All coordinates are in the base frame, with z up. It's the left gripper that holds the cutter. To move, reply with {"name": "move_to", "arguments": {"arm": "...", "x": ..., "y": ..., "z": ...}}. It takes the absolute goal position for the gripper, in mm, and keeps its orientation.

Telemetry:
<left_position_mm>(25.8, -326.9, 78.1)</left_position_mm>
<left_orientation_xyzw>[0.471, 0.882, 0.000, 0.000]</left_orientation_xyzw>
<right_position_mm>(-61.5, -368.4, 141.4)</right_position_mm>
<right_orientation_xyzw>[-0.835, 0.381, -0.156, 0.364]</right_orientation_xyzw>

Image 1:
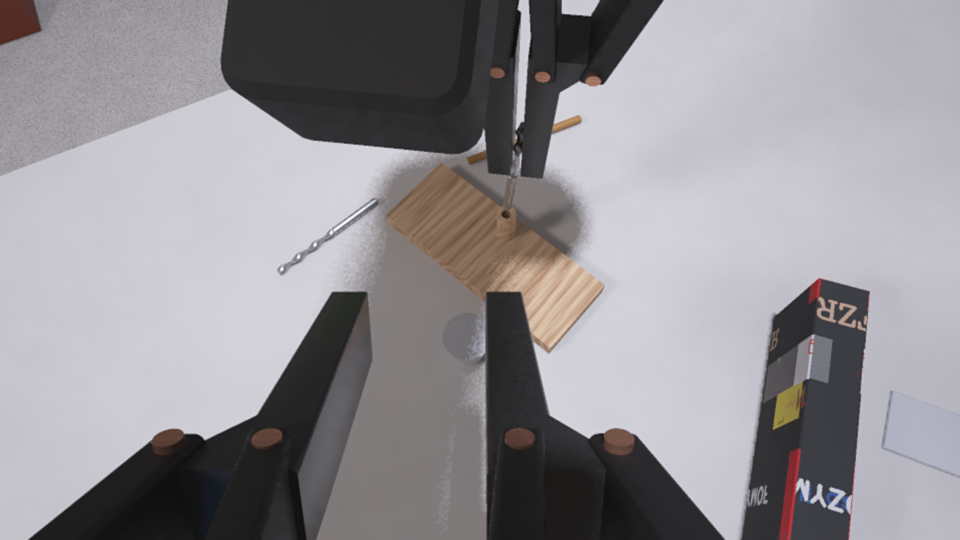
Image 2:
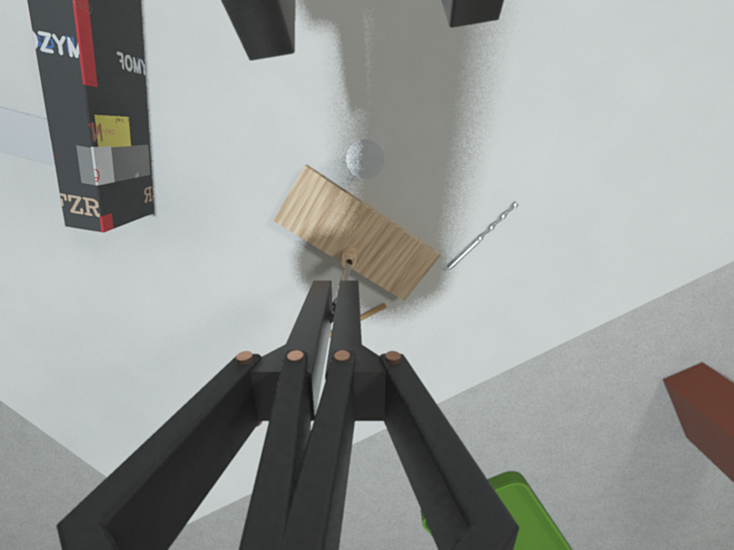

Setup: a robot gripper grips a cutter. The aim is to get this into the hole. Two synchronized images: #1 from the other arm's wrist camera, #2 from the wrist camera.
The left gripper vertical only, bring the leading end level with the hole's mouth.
{"name": "move_to", "arguments": {"arm": "left", "x": 25.8, "y": -326.9, "z": 71.4}}
